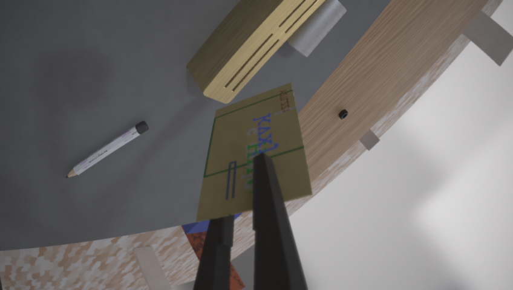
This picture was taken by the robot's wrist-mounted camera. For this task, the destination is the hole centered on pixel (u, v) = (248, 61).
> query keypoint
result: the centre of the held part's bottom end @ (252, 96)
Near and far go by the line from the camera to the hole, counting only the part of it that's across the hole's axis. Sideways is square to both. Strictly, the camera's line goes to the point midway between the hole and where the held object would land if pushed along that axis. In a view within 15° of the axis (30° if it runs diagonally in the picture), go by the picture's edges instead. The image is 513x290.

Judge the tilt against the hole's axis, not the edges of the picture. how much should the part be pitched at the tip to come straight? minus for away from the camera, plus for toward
+29°
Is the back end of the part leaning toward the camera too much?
Yes
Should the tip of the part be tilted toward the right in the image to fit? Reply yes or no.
no
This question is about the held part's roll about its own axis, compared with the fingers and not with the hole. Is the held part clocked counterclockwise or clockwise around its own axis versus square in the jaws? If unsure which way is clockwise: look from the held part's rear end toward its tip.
clockwise
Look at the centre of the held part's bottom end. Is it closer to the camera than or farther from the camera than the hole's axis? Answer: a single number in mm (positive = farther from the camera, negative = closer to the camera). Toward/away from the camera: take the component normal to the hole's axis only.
-9.9
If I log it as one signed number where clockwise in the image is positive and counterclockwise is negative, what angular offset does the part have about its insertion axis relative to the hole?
20°
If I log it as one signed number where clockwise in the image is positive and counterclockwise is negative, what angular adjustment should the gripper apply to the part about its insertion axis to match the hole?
-20°
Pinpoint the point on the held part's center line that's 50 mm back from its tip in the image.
(251, 150)
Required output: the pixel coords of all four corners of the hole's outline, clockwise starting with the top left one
(271, 33), (273, 35), (226, 87), (224, 86)
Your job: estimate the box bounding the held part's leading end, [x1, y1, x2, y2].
[217, 82, 289, 110]
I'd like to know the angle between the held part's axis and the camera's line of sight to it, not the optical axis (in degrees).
33°
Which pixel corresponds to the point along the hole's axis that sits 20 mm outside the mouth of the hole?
(262, 76)
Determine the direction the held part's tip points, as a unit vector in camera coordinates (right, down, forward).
[0.00, -0.68, 0.73]
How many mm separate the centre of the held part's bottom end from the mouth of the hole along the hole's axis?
35.4 mm
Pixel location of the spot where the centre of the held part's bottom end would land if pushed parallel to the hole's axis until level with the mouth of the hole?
(227, 66)
